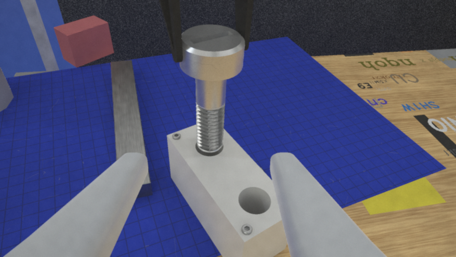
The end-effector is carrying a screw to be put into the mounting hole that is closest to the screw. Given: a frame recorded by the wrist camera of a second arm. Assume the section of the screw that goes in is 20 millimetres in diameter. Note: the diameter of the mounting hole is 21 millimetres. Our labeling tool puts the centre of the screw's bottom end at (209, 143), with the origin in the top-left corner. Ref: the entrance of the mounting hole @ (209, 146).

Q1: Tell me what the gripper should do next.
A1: It's lined up and straight, so push it straight in.
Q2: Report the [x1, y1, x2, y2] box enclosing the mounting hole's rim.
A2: [195, 136, 223, 156]
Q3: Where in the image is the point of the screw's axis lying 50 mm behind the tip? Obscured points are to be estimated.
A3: (210, 87)
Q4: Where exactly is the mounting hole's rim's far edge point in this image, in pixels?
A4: (209, 136)
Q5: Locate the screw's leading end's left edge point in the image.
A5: (197, 143)
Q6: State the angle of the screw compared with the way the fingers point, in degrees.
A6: 7°
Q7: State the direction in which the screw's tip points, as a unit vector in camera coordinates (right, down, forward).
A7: [-0.05, 0.75, 0.66]
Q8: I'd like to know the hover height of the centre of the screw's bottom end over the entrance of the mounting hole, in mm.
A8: 2.3 mm
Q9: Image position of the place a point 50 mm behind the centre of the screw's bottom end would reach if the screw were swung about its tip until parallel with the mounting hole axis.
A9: (211, 87)
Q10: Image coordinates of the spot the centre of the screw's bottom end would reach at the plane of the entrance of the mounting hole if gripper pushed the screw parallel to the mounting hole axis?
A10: (209, 145)
